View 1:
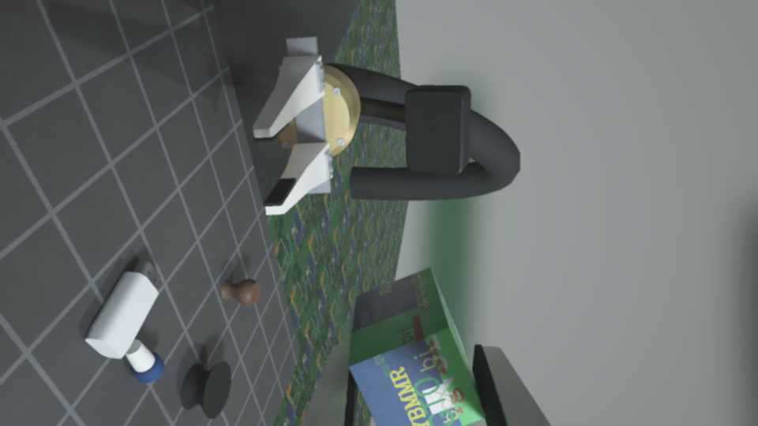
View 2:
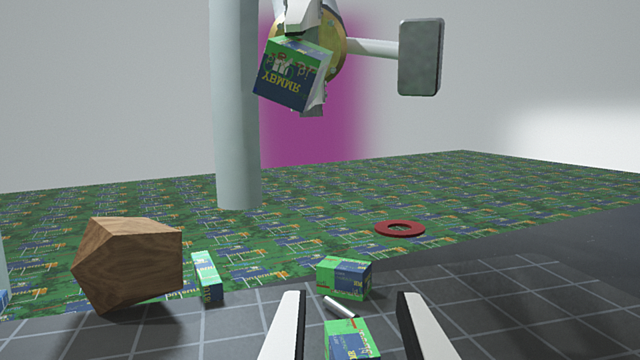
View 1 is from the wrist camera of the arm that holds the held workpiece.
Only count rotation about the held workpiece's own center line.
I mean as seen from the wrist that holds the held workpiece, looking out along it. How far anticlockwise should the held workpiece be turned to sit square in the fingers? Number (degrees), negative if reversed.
-24
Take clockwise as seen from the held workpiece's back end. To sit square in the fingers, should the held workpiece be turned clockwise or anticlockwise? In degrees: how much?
Clockwise, 24°
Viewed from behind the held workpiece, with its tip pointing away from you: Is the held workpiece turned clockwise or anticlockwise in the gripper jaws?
Anticlockwise
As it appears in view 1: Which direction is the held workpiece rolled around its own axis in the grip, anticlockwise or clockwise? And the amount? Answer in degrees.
Anticlockwise, 24°
